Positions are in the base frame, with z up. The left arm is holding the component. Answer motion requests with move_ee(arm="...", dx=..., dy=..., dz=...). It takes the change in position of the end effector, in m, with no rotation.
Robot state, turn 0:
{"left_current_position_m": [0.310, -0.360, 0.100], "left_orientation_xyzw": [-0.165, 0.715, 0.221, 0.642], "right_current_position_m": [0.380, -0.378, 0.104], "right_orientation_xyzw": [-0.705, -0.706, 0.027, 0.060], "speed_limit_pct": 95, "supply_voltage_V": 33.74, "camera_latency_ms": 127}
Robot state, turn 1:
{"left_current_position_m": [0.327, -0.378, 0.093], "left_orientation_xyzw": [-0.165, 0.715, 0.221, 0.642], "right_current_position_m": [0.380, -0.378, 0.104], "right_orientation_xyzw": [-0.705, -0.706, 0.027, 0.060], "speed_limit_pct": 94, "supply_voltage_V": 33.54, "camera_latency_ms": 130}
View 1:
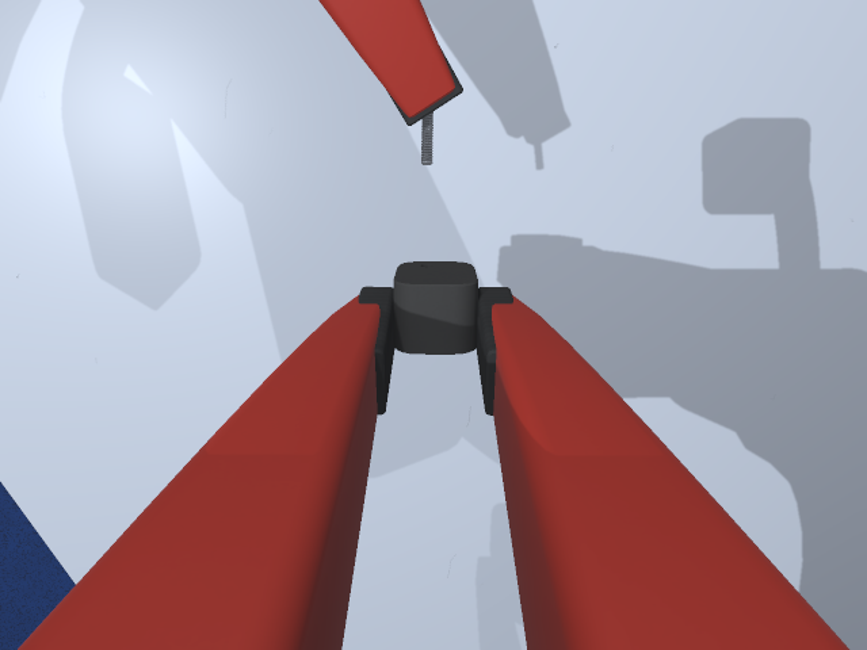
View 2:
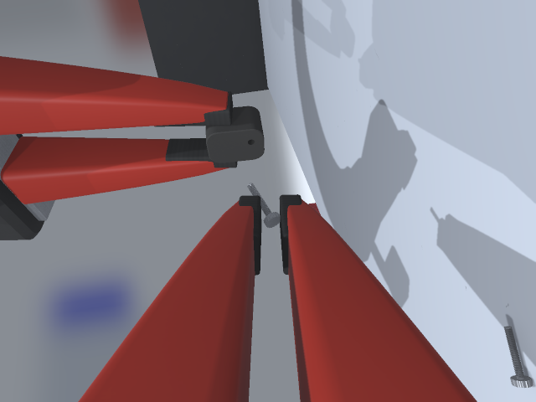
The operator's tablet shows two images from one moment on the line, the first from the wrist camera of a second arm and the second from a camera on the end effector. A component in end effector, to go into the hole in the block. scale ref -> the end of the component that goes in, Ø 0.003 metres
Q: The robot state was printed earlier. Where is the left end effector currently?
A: [0.327, -0.378, 0.093]
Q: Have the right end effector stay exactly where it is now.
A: move_ee(arm="right", dx=0.000, dy=0.000, dz=0.000)
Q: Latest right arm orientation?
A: [-0.705, -0.706, 0.027, 0.060]
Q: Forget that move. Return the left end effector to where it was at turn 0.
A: move_ee(arm="left", dx=-0.017, dy=0.018, dz=0.007)
